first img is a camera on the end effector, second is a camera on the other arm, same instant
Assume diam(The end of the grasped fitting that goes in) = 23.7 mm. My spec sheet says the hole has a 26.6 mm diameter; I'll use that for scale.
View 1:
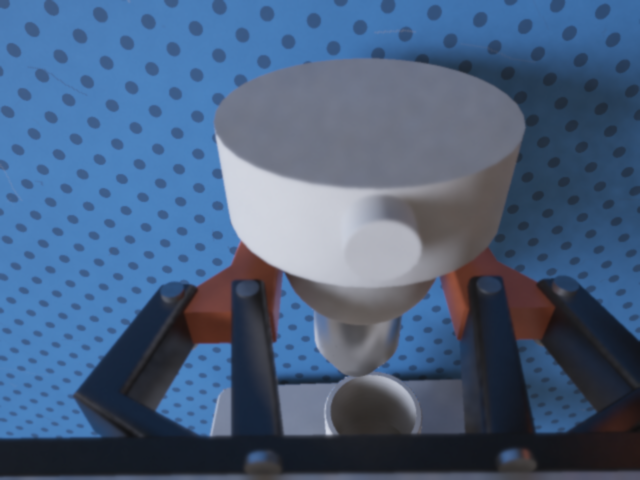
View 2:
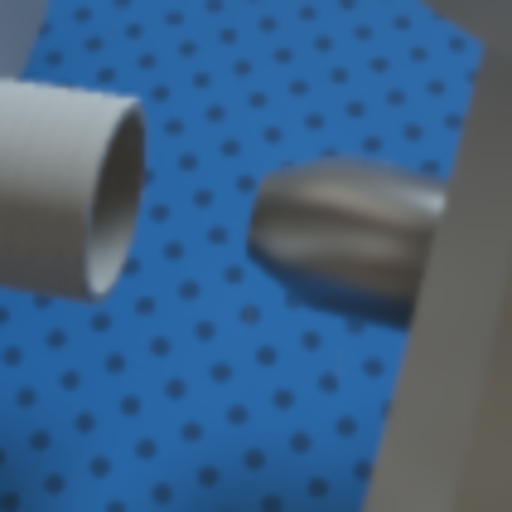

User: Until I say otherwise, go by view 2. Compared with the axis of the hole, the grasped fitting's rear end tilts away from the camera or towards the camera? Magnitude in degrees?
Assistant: Towards, 3°
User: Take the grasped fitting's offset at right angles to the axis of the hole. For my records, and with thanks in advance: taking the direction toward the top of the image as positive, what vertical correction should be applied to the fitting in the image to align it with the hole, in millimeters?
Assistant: -2.1 mm
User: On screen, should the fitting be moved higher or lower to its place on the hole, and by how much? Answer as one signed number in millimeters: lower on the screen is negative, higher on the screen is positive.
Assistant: -2.1 mm
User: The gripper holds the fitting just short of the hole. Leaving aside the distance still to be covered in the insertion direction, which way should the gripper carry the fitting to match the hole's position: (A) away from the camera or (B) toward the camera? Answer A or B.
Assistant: B
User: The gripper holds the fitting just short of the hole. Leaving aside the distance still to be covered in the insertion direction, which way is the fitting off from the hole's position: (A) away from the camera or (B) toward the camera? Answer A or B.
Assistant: A
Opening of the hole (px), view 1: (372, 410)
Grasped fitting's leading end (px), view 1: (355, 357)
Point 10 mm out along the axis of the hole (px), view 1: (373, 390)
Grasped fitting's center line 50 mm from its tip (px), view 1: (361, 221)
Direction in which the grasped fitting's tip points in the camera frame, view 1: [0.02, 0.78, 0.63]
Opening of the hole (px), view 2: (118, 203)
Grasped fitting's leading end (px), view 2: (259, 215)
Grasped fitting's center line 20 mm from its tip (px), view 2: (392, 246)
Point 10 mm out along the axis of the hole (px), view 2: (185, 215)
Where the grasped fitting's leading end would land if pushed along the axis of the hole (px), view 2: (131, 190)
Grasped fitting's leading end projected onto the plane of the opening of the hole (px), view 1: (356, 397)
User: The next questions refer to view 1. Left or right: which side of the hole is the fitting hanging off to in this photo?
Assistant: left
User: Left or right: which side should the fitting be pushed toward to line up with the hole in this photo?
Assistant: right
